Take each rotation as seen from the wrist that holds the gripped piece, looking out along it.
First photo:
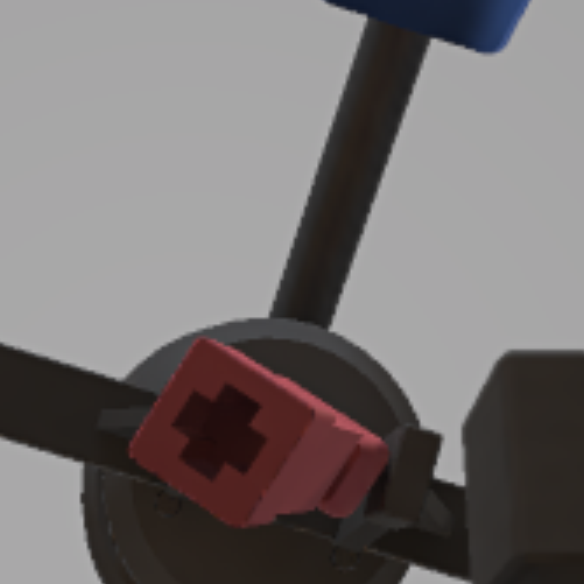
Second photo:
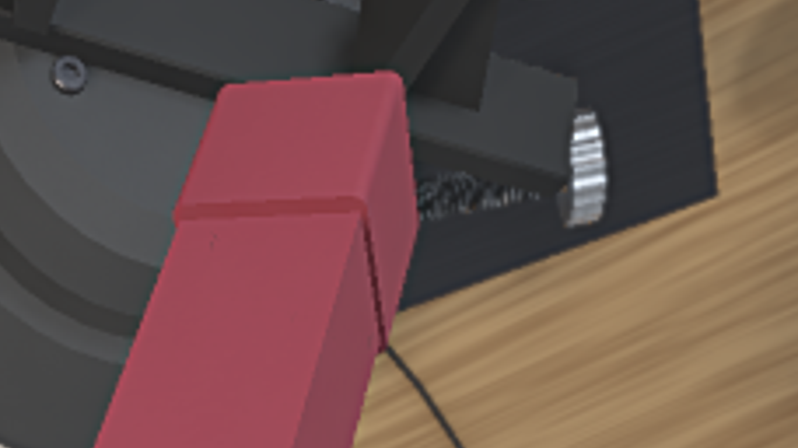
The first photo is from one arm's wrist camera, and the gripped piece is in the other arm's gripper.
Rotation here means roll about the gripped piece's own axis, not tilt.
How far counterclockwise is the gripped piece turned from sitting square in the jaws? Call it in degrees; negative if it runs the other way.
16

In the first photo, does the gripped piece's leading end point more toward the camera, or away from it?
Toward
